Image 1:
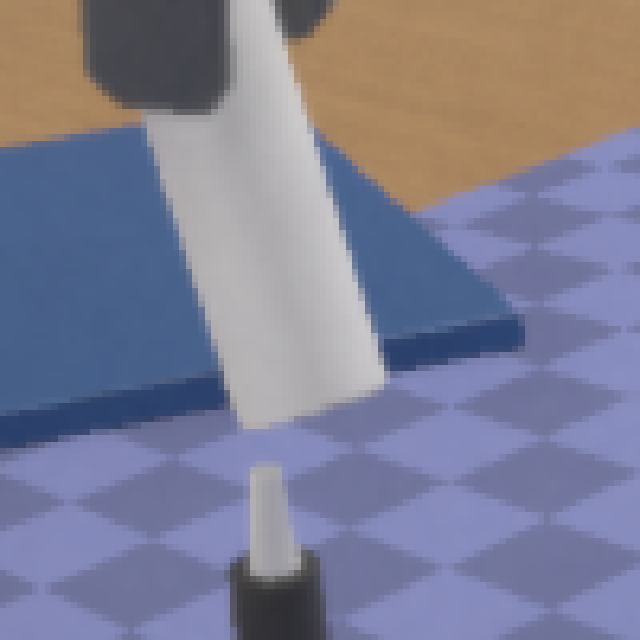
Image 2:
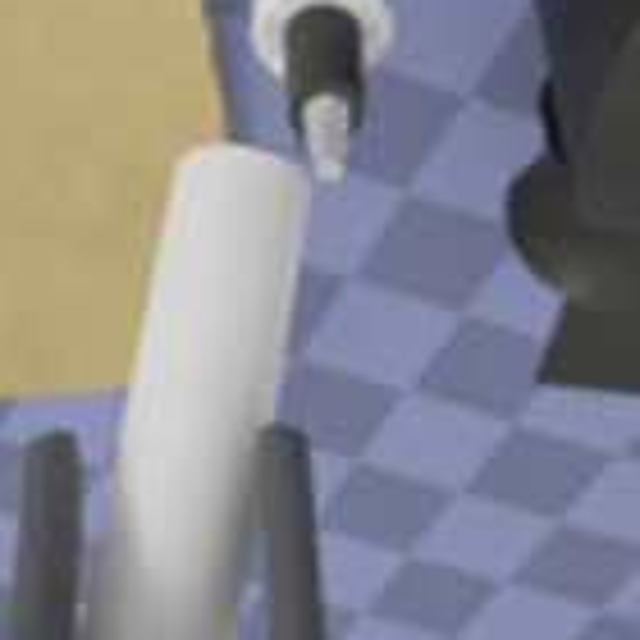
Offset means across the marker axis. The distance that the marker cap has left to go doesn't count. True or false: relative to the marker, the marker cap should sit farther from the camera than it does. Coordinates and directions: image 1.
False
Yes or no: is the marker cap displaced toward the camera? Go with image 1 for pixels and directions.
No
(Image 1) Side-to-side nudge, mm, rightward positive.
-3.7 mm
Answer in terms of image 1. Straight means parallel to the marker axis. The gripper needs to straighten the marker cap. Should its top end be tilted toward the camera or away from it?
toward
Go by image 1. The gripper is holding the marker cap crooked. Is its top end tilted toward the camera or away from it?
away
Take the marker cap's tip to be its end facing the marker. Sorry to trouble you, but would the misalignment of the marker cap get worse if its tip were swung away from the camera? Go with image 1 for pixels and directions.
No
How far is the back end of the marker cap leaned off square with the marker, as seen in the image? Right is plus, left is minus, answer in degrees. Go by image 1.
-12°
